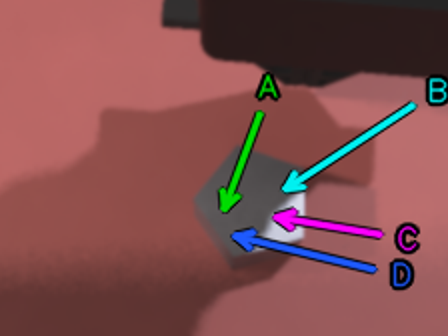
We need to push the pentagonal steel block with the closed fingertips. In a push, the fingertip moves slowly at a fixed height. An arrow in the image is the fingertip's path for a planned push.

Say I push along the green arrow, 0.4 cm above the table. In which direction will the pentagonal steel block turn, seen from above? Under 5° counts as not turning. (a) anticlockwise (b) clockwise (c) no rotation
a
